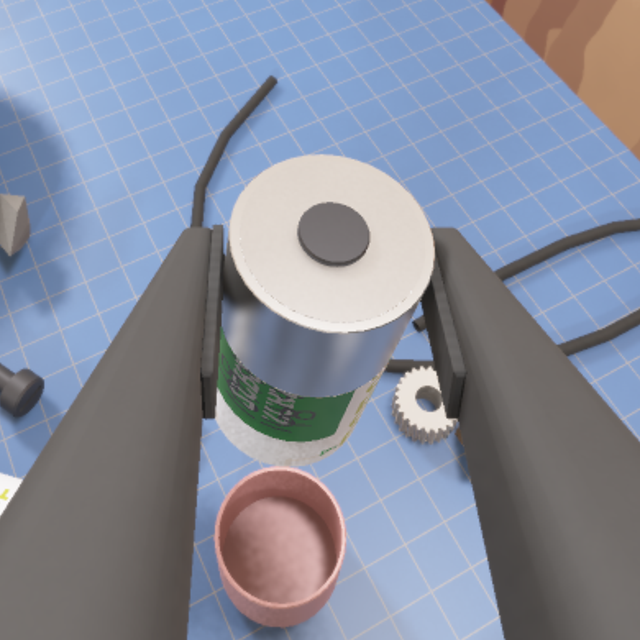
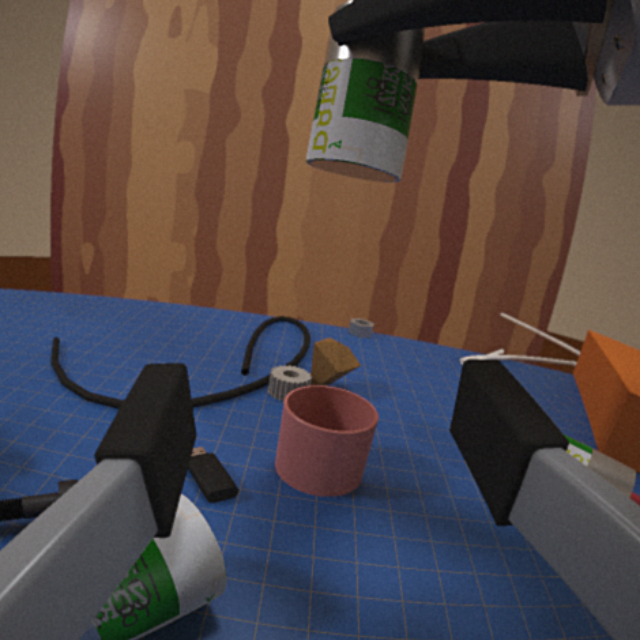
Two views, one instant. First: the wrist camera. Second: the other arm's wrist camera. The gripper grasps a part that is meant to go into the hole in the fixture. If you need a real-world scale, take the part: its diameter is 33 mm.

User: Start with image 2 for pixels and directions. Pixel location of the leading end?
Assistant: (353, 171)
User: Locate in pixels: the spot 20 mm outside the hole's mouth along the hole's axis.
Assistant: (341, 360)
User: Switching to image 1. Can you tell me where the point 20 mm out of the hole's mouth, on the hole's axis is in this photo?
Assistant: (281, 514)
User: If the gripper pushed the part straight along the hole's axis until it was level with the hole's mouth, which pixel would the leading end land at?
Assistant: (280, 505)
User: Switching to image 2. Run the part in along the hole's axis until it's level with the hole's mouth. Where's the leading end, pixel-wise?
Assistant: (315, 400)
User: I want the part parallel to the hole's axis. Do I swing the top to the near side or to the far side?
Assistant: Near side
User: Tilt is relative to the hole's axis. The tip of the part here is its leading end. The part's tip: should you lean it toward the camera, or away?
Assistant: away
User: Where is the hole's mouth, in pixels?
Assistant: (331, 406)
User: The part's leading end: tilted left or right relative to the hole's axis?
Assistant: Left
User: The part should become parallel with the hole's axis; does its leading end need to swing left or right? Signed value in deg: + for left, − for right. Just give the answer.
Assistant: -2
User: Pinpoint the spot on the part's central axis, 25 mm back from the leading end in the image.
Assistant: (364, 105)
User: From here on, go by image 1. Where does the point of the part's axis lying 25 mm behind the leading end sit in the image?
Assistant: (301, 336)
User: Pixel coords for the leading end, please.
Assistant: (285, 388)
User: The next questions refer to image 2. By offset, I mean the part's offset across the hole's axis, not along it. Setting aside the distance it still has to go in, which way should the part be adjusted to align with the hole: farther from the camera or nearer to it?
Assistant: Nearer
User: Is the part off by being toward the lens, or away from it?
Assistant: Away from the lens, 2.9 mm.
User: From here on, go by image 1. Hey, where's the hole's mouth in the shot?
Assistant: (280, 533)
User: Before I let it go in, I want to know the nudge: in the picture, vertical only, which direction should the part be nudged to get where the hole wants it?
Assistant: Down
